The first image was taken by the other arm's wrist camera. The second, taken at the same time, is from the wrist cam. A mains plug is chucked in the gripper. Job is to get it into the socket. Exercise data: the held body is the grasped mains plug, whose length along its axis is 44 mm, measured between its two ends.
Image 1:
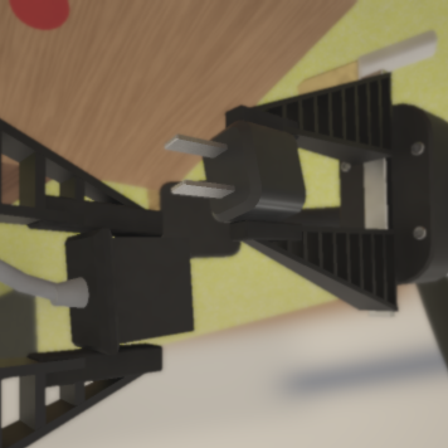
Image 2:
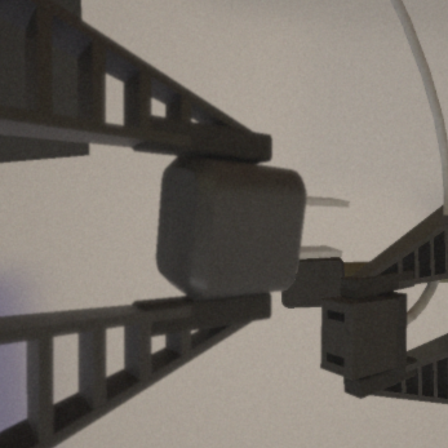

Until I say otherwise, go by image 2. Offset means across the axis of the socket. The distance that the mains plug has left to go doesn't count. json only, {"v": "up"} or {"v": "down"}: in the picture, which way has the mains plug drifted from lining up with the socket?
{"v": "up"}
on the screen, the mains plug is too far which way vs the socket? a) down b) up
b
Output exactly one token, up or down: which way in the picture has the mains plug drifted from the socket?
up
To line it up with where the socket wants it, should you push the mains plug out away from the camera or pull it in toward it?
Push out
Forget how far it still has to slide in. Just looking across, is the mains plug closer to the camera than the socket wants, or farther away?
closer
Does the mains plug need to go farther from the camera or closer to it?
Farther from the camera, by 16 mm.
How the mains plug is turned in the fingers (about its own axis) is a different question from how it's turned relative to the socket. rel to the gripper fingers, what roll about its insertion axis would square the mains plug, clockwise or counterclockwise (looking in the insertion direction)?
counterclockwise
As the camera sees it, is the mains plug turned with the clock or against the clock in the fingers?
with
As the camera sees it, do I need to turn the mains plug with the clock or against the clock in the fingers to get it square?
against
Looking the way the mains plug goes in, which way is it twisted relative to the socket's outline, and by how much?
Clockwise, 11°
